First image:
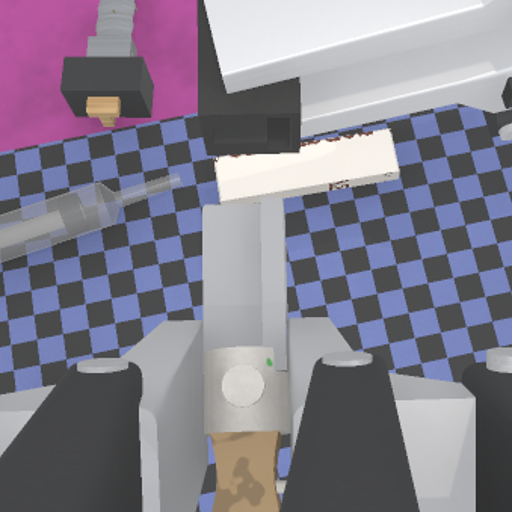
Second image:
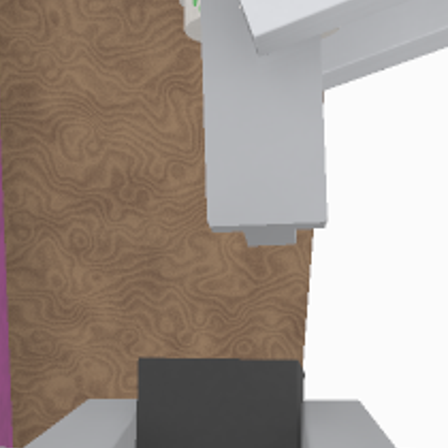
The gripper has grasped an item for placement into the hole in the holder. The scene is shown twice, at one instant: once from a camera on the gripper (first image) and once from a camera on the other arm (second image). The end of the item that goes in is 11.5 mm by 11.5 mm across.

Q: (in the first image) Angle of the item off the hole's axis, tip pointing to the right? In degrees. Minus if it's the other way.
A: 0.3
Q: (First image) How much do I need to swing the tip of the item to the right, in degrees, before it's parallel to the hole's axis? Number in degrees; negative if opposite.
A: -0.3
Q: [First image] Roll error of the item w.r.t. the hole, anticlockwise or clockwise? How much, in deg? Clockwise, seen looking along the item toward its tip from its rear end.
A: anticlockwise, 1.7°
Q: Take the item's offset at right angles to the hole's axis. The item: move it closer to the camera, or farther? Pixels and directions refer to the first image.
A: Farther
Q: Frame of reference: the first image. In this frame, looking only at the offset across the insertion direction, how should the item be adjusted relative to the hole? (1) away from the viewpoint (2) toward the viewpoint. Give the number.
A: 1
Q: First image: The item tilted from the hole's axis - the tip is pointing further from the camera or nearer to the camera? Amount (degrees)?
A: nearer, 3.1°
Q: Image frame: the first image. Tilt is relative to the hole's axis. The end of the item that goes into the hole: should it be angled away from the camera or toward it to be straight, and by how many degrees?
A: Away from the camera, 3.1°
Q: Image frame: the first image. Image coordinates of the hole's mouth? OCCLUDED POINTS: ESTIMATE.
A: (251, 135)
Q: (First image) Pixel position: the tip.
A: (244, 208)
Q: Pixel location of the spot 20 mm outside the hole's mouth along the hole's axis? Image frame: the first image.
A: (254, 260)
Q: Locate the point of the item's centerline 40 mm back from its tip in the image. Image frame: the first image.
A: (248, 490)
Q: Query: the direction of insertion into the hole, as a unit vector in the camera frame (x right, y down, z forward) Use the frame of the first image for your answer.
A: [-0.04, -0.97, 0.25]
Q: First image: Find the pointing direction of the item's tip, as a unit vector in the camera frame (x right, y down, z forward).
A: [-0.03, -0.98, 0.20]
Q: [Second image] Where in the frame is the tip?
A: (269, 235)
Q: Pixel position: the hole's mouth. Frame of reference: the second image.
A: (225, 365)
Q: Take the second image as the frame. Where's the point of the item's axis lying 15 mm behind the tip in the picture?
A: (264, 88)
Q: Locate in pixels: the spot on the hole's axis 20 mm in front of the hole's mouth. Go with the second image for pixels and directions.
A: (230, 165)
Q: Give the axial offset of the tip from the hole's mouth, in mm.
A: 13 mm
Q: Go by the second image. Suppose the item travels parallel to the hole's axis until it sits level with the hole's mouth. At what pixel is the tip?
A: (267, 366)
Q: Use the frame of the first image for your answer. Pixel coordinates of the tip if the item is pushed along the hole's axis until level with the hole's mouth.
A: (242, 124)
